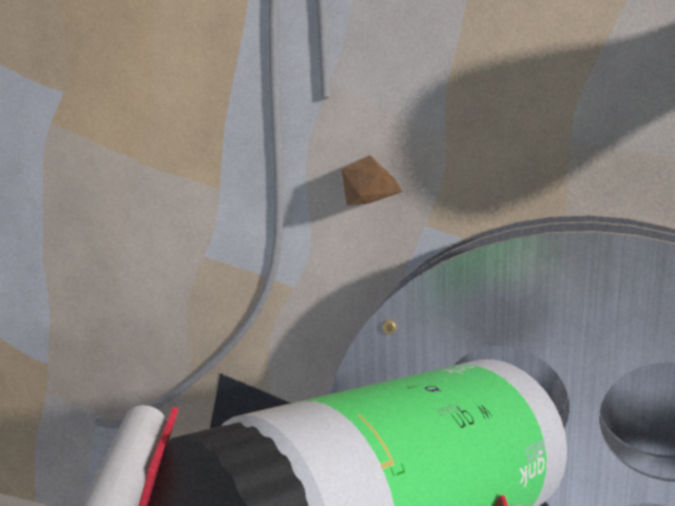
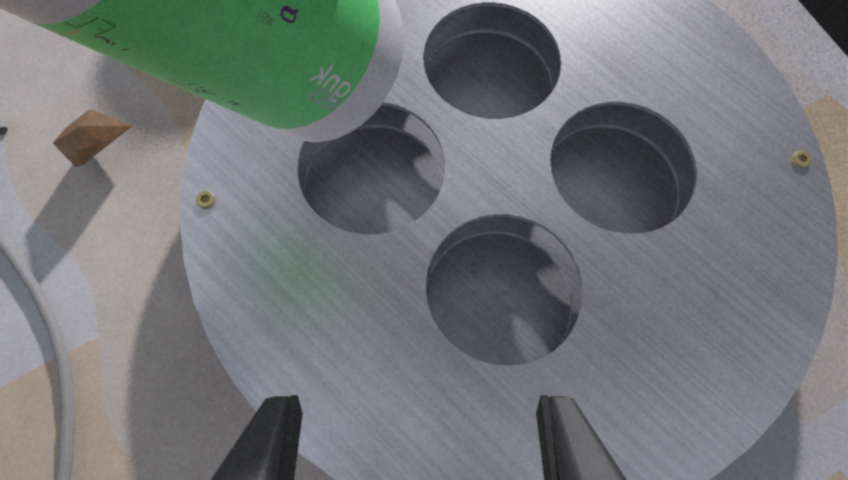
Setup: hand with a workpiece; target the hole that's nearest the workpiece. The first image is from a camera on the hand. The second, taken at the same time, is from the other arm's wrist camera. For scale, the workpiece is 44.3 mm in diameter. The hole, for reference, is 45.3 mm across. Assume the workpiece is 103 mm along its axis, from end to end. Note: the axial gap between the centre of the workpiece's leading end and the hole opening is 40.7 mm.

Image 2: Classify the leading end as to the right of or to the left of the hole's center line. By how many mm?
6.5 mm left
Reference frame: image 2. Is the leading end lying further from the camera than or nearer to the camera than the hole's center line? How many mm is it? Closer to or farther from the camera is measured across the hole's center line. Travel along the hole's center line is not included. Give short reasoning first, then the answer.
Image 2: leading end at (331, 59), hole at (371, 165)
Image 1: leading end at (498, 432), hole at (504, 402)
Let g be the gap along the axis, d the offset away from image 2's camera, and s the offset to the right in image 2
s ≈ -6.5 mm
In image 2 it looks 27.7 mm out along the axis: 0.45 g + 0.89 d + 0.03 s = 27.7
In image 1 it looks 8.9 mm out along the axis: 0.49 g - 0.76 d + 0.44 s = 8.9
Solving: g = 40.7 mm, d = 10.8 mm
So: 10.8 mm further
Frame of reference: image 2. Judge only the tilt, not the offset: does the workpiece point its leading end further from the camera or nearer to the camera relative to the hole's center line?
Further
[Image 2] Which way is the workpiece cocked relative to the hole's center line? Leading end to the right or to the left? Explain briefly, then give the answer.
Leading end at (331, 59)
20 mm back along its center line: (281, 27)
If it were straight, that would be at (322, 7)
The difference has a component of 43.1 px to the left
At about 4.42 px/mm, that's 43.1 / 4.42 = 9.8 mm
Its back end leans asin(9.8 / 20) = 29° that way, so its leading end points to the right
So: Right
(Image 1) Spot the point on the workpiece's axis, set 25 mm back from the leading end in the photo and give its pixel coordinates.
(449, 451)
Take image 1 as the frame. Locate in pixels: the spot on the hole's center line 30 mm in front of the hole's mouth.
(496, 448)
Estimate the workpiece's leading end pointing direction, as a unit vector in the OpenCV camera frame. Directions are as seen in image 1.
[0.72, -0.01, 0.69]
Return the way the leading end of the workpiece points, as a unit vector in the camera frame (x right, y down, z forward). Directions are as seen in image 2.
[0.45, 0.14, 0.88]
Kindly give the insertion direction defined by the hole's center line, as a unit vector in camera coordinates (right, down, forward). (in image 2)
[-0.02, 0.35, 0.94]
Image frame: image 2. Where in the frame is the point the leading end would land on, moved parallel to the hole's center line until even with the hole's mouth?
(345, 137)
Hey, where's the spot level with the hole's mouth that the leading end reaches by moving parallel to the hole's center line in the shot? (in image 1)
(508, 372)
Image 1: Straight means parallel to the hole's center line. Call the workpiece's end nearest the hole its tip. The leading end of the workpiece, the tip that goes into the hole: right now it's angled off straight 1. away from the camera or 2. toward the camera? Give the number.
1
